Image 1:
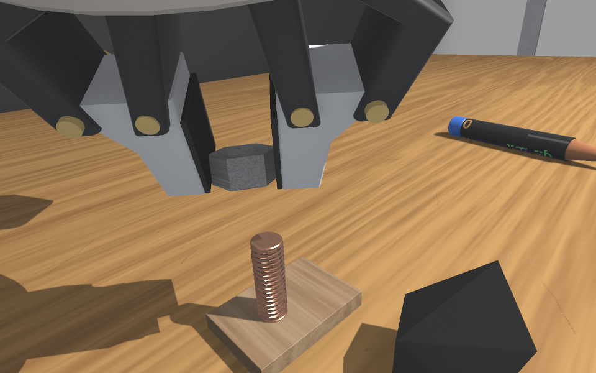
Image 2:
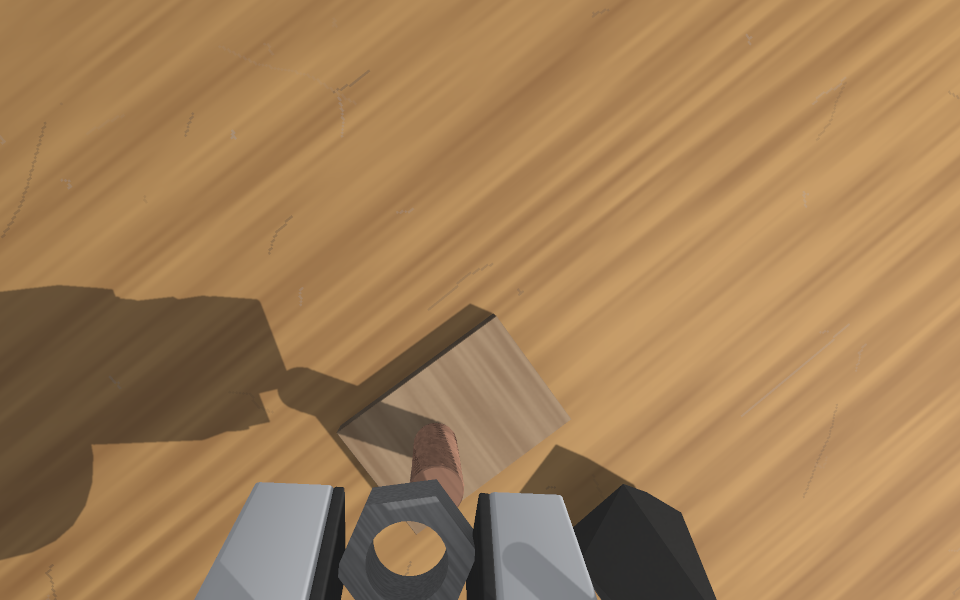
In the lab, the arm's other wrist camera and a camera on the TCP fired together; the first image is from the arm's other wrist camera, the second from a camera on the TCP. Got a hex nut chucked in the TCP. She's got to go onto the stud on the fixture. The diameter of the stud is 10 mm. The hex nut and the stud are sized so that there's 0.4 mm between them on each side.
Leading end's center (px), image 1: (246, 180)
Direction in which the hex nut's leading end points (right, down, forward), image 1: [0.08, 0.95, 0.31]
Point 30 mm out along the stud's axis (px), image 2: (440, 587)
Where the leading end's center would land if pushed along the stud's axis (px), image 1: (252, 239)
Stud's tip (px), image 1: (266, 239)
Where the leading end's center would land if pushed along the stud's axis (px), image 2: (414, 487)
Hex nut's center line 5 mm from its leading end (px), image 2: (408, 552)
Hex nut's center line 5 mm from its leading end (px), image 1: (244, 163)
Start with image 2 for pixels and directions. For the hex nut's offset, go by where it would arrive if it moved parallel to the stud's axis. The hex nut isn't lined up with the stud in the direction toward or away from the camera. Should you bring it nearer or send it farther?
Farther
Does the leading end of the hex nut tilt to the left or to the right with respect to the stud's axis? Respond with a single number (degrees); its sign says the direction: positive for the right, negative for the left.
+2
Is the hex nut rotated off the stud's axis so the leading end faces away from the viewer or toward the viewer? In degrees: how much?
6° away
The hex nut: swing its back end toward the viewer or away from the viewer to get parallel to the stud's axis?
Away
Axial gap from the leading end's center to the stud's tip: 19 mm
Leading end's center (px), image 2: (410, 538)
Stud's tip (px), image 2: (436, 492)
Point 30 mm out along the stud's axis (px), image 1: (257, 141)
